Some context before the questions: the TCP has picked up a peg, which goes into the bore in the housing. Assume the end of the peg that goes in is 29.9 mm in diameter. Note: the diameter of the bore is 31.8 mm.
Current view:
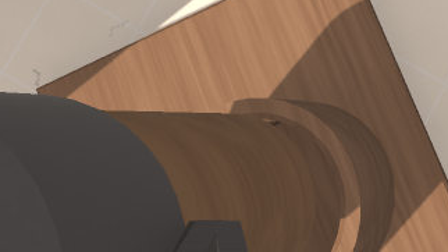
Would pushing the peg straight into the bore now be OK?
No. Tilt the peg's tail end 4° away from the camera, pivoting on its tip. Move the peg 1.8 mm down in the image. Then guide it straight in.

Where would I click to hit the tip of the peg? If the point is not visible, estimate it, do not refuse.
(227, 206)

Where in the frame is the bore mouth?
(251, 210)

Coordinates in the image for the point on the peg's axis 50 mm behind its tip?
(121, 239)

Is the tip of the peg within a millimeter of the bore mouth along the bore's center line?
No

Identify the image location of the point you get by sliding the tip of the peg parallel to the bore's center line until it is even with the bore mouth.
(252, 200)
